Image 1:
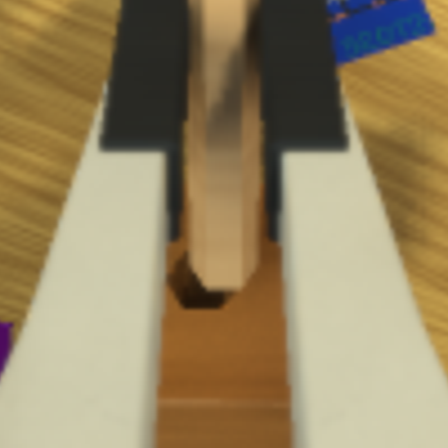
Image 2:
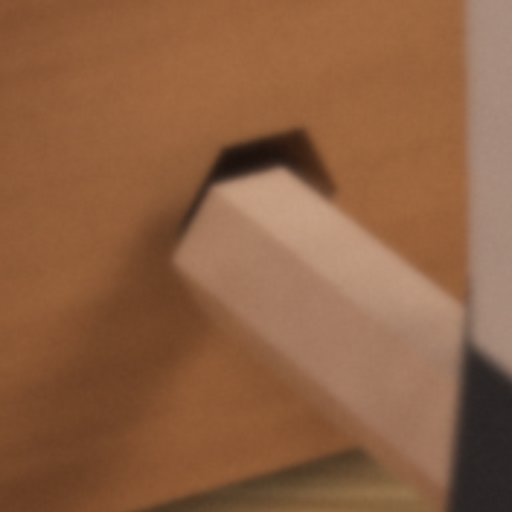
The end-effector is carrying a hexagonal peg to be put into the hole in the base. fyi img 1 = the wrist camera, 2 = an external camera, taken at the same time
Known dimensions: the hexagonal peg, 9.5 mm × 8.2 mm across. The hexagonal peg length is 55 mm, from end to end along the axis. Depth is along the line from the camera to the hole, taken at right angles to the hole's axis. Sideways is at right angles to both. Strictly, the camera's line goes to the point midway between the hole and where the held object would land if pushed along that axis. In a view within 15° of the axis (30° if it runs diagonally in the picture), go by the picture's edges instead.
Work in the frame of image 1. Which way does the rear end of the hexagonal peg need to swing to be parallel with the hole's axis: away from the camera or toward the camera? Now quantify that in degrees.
toward, 1°
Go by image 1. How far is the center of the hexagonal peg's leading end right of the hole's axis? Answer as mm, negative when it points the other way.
2.9
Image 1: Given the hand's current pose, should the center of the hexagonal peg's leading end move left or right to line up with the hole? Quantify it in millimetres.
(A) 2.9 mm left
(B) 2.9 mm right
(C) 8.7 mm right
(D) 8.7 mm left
A
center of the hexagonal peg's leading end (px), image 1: (223, 266)
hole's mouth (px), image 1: (203, 278)
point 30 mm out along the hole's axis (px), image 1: (200, 111)
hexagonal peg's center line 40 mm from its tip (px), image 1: (223, 30)
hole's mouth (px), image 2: (258, 212)
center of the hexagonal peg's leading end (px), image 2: (241, 239)
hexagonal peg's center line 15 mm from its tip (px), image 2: (395, 363)
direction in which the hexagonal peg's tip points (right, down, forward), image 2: [-0.48, -0.43, 0.77]
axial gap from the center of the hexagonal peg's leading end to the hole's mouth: 2.6 mm
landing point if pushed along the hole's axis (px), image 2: (216, 219)
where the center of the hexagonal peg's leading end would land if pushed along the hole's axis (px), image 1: (224, 280)
